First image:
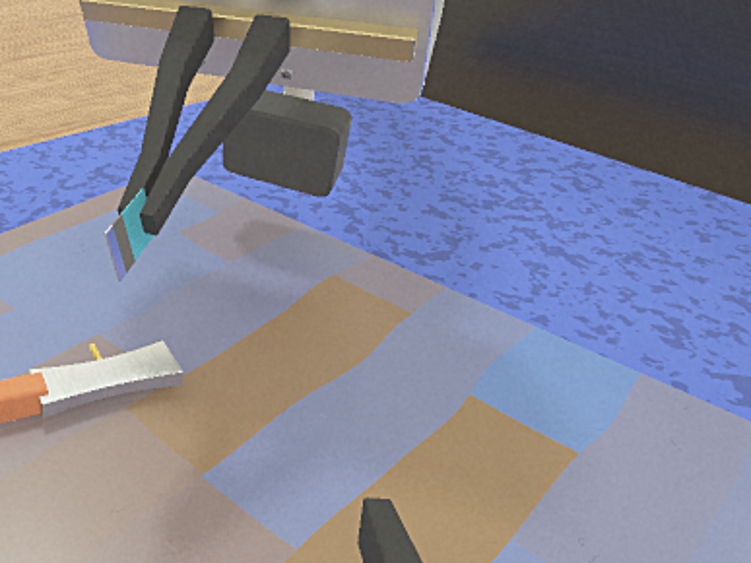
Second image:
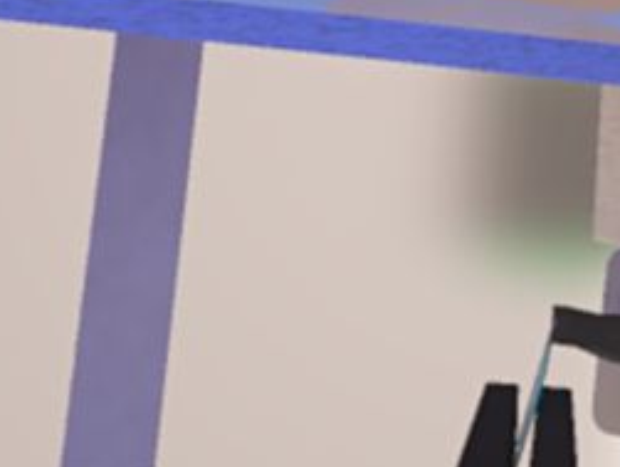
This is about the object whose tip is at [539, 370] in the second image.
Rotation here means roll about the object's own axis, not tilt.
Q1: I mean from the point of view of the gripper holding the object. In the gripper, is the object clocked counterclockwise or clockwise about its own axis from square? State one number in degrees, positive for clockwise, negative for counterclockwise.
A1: 14

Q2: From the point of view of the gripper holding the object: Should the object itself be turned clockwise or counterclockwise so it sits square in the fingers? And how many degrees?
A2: counterclockwise, 14°

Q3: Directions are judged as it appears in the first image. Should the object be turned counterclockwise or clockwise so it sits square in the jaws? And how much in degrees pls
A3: clockwise, 14°
